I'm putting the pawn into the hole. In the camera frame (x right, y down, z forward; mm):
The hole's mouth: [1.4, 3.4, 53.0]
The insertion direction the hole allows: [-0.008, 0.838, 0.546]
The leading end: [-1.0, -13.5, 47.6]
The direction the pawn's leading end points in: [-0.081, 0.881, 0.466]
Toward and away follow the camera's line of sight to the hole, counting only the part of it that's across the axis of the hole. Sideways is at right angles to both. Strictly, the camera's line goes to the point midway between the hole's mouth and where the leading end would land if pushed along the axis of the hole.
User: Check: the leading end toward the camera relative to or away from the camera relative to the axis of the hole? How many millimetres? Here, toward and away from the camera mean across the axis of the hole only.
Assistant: away, 4.7 mm
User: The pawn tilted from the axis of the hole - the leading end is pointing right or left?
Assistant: left
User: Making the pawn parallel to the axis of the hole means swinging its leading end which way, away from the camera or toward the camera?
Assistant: away
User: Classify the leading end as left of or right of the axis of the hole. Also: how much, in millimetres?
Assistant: left, 2.5 mm
